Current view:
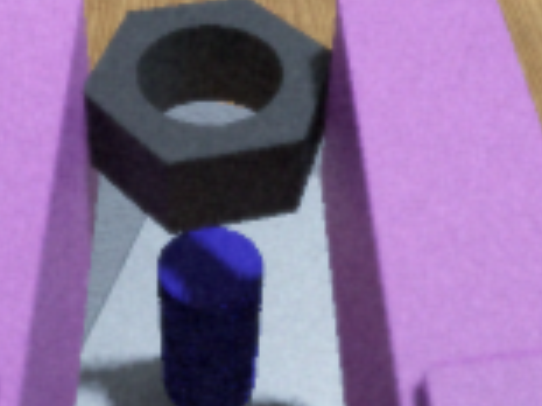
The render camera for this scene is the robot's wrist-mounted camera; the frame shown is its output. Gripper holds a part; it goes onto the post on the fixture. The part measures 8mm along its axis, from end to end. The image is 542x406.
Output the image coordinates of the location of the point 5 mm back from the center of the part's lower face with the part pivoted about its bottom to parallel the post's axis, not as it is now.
[210, 105]
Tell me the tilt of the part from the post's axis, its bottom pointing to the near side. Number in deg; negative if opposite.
0
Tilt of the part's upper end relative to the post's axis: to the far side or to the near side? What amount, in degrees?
0 degrees
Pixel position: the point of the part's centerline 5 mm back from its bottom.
[209, 105]
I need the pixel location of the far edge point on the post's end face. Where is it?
[210, 224]
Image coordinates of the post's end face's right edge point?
[263, 264]
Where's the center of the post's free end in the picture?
[210, 264]
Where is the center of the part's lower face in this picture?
[209, 148]
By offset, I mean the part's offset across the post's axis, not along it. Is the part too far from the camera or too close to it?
Too close to the camera, by 3 mm.
